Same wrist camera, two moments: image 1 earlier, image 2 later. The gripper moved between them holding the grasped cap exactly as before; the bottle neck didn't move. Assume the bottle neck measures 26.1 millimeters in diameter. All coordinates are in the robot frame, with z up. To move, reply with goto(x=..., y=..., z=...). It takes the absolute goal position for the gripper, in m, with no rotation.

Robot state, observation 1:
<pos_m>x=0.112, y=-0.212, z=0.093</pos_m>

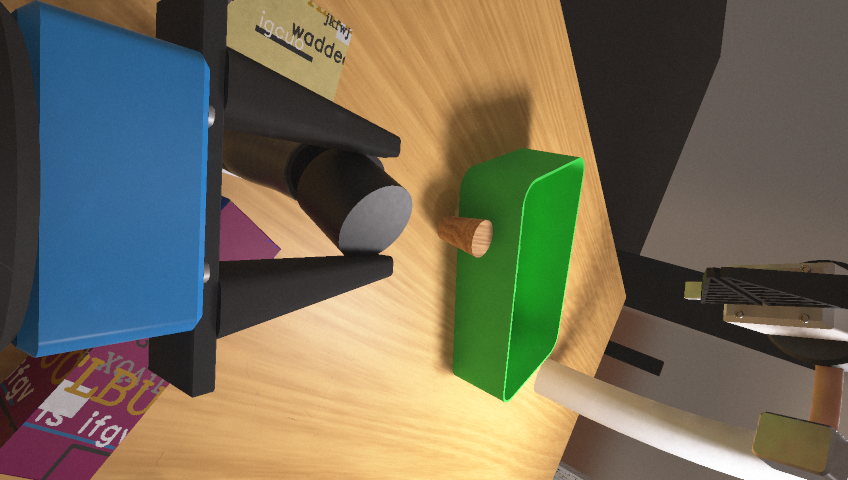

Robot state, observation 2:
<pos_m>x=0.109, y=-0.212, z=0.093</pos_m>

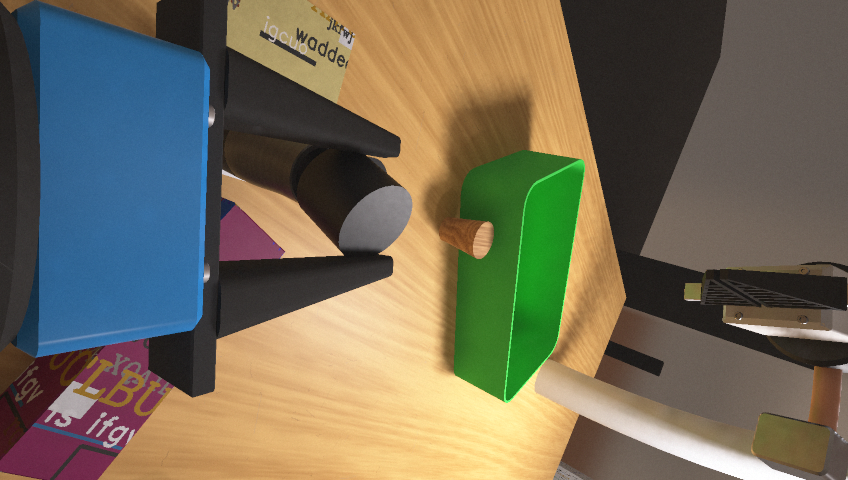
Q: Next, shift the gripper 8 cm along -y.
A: goto(x=0.109, y=-0.292, z=0.093)

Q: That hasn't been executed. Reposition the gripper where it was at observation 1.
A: goto(x=0.112, y=-0.212, z=0.093)
